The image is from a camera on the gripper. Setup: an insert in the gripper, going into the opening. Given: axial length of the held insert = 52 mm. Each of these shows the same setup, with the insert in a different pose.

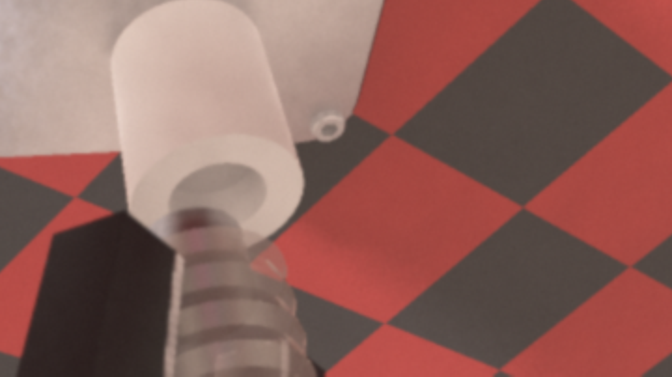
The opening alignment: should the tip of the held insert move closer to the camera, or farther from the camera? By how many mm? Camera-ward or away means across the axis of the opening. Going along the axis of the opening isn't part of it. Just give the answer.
Farther, 6 mm

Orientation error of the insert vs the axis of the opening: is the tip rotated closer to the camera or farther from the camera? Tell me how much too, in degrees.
0°

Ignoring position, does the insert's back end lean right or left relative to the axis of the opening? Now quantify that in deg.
0°

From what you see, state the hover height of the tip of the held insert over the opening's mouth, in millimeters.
10 mm

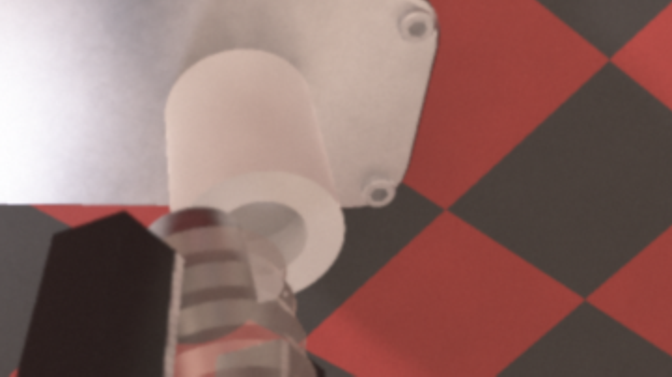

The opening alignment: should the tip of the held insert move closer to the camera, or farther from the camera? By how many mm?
Farther, 11 mm

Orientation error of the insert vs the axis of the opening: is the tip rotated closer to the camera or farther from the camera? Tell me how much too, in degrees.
Closer, 8°

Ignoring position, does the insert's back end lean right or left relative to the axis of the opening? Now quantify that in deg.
Right, 5°

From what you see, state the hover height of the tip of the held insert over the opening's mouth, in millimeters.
10 mm

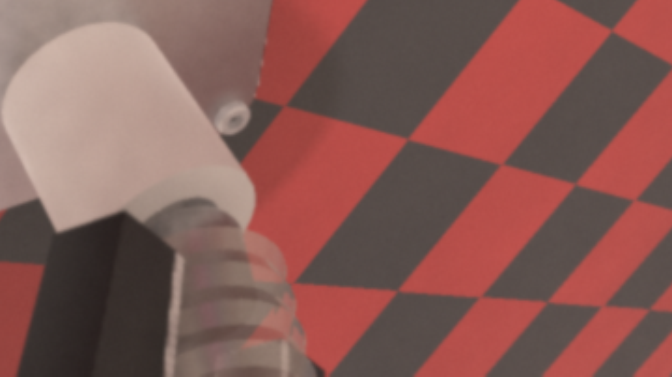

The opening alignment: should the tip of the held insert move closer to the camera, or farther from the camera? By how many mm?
Farther, 1 mm

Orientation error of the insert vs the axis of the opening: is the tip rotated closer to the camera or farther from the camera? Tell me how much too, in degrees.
Farther, 9°

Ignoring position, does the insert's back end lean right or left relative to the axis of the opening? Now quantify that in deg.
Left, 16°

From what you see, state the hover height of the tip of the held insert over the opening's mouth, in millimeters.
2 mm

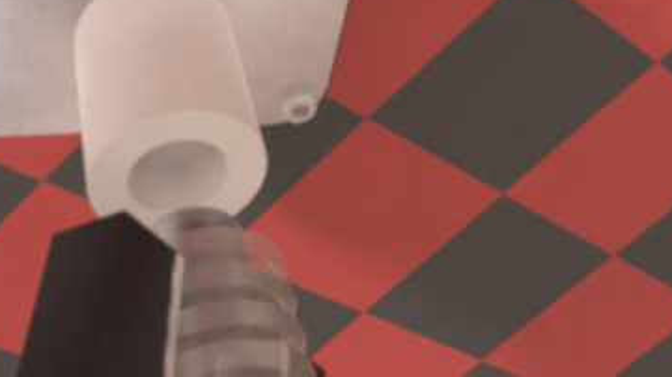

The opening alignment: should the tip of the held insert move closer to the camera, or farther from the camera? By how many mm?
0 mm

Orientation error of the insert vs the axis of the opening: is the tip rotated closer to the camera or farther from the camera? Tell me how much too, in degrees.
0°

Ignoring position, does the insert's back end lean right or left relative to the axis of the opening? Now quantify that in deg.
0°

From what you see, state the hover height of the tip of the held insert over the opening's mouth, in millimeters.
11 mm

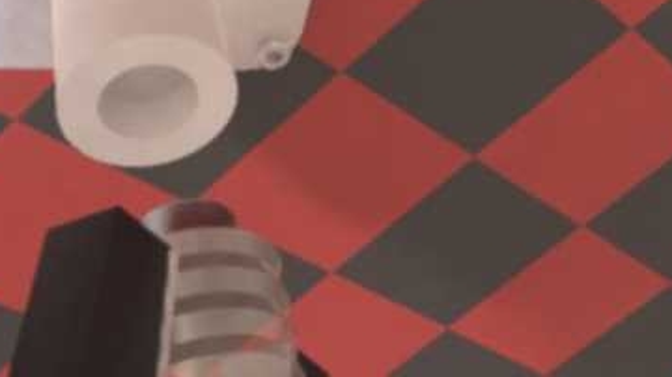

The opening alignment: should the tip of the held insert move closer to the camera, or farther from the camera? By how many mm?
Closer, 5 mm

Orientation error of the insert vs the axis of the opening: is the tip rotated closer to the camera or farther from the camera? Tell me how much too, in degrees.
Closer, 6°

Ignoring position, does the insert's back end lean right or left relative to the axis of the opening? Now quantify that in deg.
Left, 1°

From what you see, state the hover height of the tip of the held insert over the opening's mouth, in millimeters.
18 mm

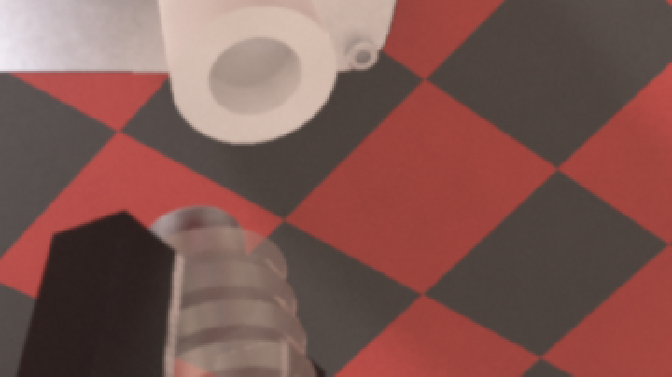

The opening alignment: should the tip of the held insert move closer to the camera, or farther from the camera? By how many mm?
Closer, 5 mm

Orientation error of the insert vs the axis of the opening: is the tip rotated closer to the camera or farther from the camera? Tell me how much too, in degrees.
Closer, 6°

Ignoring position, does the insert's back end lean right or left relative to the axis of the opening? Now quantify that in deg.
Right, 1°

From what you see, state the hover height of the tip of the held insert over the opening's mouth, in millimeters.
24 mm

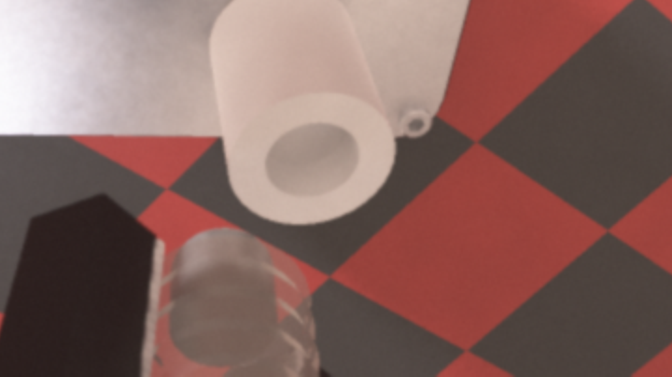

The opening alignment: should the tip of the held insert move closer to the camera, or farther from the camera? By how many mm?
Closer, 1 mm

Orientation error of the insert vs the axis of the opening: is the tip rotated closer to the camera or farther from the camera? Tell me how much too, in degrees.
Farther, 7°

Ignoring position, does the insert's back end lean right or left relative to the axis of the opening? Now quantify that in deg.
Left, 4°

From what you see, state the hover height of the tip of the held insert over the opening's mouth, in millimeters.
15 mm

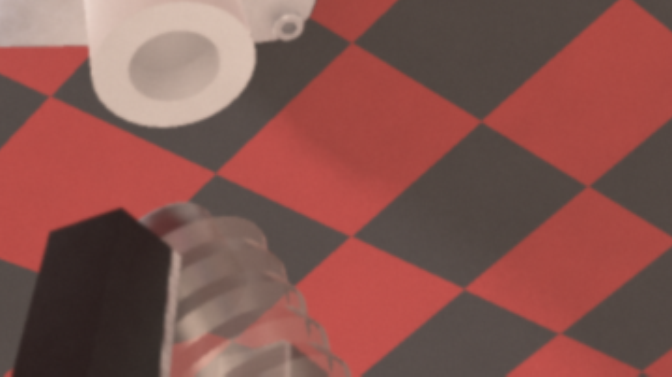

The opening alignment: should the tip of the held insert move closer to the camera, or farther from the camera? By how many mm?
Closer, 1 mm

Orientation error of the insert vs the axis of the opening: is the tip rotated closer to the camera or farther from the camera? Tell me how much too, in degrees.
Closer, 3°

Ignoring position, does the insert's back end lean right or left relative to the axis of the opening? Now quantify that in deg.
Right, 16°

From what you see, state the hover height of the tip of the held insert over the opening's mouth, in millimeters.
30 mm
